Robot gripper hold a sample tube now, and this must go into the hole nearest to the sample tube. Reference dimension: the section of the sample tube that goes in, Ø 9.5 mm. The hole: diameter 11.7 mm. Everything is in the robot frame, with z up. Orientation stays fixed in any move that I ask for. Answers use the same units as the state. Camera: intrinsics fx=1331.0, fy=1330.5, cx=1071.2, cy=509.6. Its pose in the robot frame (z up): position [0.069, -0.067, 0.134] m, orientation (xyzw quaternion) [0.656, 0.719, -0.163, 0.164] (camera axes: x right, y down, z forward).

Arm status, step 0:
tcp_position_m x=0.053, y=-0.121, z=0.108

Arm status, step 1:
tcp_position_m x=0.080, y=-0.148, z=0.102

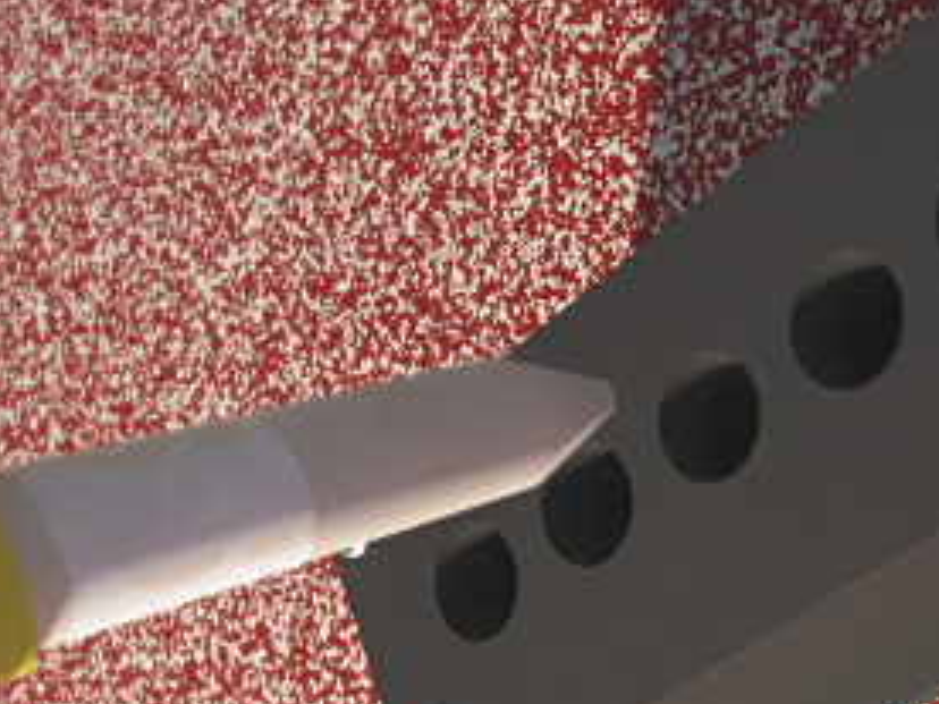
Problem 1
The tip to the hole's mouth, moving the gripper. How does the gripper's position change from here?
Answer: x=0.001, y=-0.005, z=-0.016
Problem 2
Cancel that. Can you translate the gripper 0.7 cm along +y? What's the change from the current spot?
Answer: x=0.000, y=0.007, z=0.000
